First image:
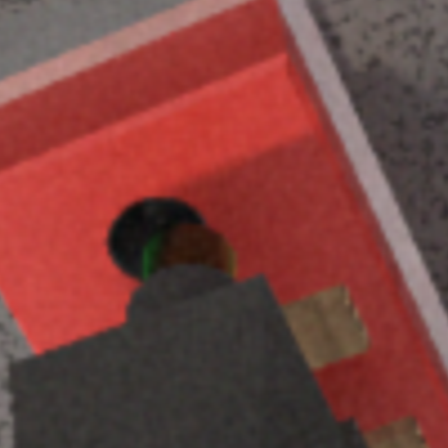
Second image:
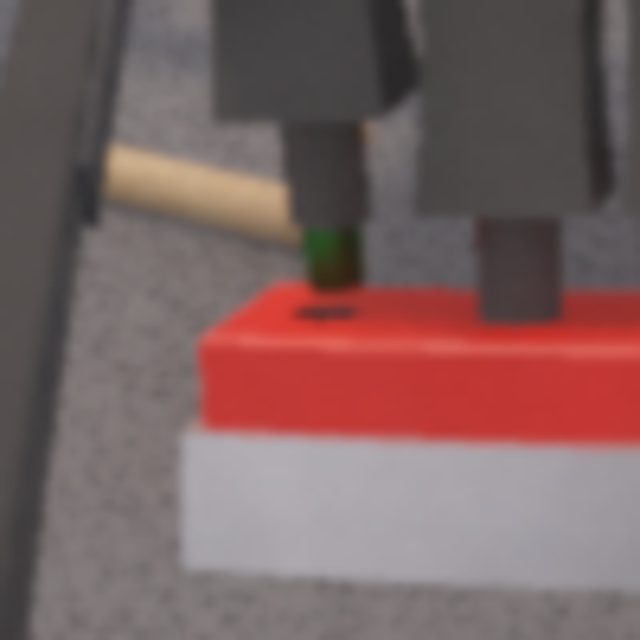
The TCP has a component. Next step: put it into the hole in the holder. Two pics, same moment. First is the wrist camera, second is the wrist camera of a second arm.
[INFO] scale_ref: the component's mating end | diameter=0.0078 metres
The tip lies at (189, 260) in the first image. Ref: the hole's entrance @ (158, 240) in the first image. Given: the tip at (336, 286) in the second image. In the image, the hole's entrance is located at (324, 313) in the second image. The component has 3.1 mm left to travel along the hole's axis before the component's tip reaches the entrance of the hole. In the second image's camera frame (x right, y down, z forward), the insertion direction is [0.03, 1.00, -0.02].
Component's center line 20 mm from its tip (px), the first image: (190, 402)
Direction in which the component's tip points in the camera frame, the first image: [0.00, -0.59, 0.81]
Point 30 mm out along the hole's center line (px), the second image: (317, 72)
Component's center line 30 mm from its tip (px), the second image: (314, 48)
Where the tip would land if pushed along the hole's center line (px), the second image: (337, 310)
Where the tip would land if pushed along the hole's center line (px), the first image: (186, 240)

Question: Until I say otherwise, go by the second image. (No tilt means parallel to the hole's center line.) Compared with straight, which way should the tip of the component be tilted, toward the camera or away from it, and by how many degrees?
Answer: Toward the camera, 3°

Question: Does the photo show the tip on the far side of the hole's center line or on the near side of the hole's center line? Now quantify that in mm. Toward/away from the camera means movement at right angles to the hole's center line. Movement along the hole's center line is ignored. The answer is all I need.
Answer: Far side, 1.8 mm

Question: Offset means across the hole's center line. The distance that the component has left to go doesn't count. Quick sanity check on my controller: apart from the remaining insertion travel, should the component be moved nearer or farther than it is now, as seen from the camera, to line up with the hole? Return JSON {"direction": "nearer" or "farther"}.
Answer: {"direction": "nearer"}

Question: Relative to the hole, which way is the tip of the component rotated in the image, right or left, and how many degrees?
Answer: Right, 3 degrees

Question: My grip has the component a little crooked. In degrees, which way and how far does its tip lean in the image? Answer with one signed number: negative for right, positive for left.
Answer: -3°

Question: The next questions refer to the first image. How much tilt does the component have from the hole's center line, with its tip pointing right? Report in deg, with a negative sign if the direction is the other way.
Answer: 4

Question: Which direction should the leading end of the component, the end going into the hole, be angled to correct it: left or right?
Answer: left

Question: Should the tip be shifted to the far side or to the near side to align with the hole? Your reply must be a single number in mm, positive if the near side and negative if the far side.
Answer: 0.4
